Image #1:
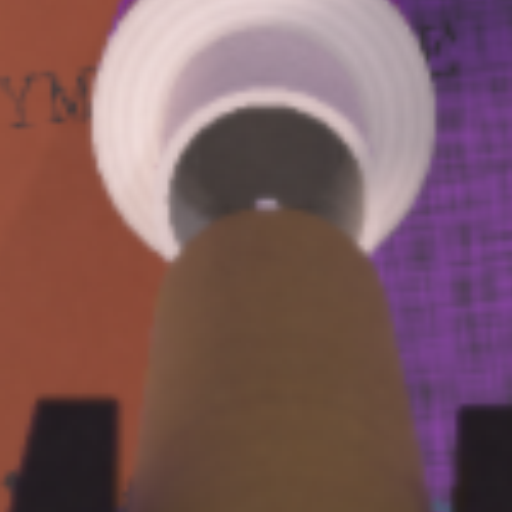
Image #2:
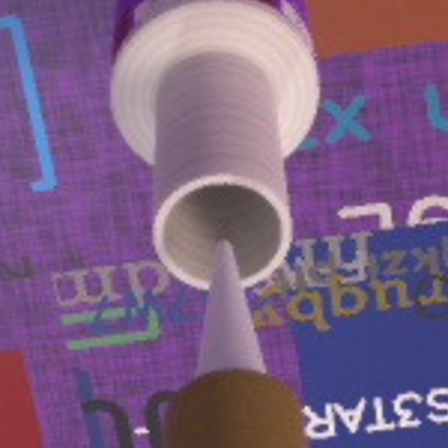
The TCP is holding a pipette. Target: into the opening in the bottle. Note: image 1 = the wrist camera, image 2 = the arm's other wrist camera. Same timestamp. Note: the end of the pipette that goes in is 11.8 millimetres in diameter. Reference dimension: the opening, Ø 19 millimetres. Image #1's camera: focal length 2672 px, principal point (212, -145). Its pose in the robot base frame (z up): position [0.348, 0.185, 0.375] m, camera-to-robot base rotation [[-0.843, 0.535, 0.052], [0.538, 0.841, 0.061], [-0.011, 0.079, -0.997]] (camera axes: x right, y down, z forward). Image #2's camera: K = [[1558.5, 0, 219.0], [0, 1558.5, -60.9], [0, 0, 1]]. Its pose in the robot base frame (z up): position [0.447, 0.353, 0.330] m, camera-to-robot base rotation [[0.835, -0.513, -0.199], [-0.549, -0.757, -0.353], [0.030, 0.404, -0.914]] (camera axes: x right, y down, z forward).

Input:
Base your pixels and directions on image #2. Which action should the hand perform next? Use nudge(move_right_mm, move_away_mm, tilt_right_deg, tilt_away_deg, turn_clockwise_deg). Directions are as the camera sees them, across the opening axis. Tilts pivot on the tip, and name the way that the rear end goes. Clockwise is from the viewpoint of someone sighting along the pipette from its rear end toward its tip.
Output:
nudge(0.0, 0.0, 0, 0, 0)
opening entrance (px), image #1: (267, 202)
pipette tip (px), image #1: (267, 210)
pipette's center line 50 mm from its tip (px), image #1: (273, 356)
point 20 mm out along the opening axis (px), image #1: (269, 250)
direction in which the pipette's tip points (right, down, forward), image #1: [0.01, -0.09, 1.00]
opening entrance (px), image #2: (222, 234)
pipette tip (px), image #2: (223, 247)
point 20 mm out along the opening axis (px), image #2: (226, 312)
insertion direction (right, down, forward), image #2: [-0.03, -0.40, 0.91]
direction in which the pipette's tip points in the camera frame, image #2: [-0.03, -0.40, 0.92]
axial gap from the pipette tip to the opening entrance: 3.6 mm
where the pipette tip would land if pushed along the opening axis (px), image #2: (222, 233)
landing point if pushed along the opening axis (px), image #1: (266, 203)
